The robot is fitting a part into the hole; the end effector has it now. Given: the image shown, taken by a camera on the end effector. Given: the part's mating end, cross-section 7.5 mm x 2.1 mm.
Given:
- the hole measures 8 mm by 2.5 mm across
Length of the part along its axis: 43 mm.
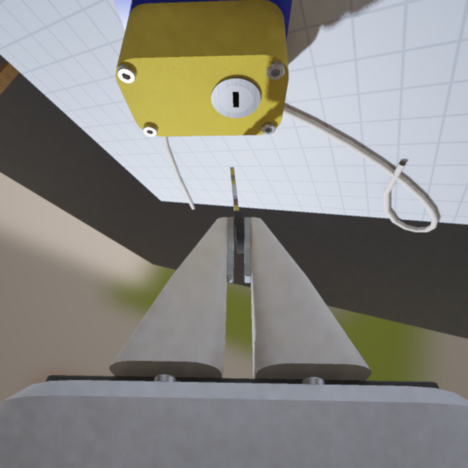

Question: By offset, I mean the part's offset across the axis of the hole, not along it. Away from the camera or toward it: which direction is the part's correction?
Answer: Toward the camera.
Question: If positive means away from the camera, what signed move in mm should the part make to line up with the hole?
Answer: -33 mm
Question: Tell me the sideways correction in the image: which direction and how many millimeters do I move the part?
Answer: Right, 1 mm
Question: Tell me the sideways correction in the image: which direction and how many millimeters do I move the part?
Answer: Right, 1 mm
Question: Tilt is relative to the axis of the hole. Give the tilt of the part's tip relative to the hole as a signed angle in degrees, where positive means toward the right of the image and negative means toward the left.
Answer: -6°
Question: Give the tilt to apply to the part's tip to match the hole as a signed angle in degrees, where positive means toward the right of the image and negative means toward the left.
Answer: +6°
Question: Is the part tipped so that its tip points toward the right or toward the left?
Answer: Its tip points toward the left.
